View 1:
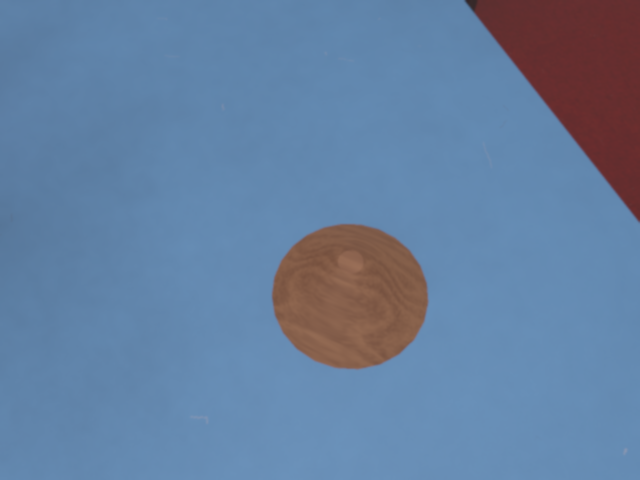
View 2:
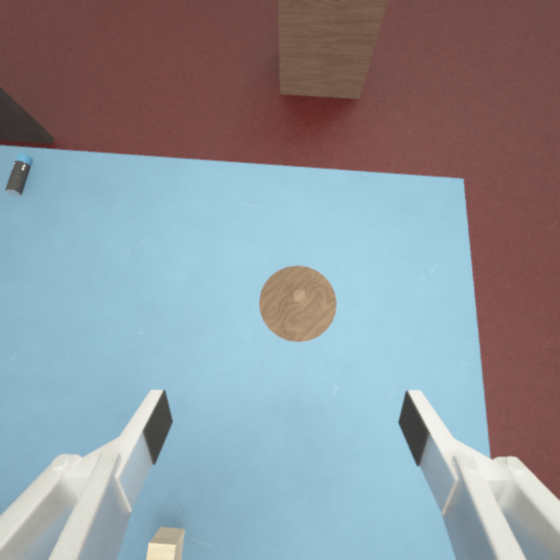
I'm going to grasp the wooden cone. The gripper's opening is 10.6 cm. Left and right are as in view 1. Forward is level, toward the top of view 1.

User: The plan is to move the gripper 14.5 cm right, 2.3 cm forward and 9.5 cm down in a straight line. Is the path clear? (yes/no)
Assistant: yes
